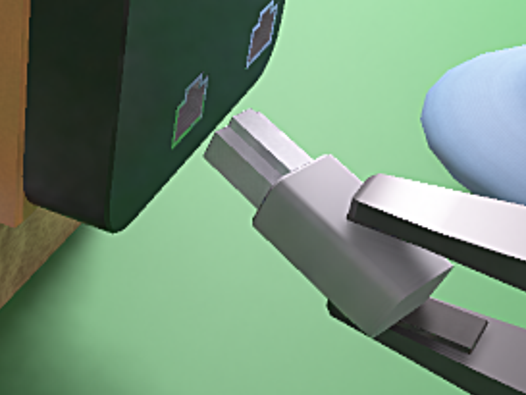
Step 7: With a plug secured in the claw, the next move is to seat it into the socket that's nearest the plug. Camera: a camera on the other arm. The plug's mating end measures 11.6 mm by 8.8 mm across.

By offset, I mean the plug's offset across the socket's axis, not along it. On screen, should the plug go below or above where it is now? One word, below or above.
above
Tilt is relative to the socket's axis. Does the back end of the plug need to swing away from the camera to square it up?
Yes
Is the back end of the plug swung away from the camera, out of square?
No
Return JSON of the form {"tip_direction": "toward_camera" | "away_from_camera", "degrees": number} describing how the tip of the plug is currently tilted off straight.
{"tip_direction": "away_from_camera", "degrees": 7}
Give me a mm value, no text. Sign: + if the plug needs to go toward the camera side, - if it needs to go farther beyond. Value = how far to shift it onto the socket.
-2.3
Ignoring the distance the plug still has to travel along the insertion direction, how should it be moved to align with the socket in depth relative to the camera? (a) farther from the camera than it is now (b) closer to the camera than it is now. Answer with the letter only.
a
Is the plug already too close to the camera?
Yes
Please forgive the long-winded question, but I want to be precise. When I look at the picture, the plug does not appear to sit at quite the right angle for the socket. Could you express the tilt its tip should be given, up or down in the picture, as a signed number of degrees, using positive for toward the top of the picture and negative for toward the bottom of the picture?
-24°
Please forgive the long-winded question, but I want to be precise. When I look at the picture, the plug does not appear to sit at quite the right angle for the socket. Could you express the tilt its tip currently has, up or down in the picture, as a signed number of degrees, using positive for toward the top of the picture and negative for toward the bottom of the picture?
+24°
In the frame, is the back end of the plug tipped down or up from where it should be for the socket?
down
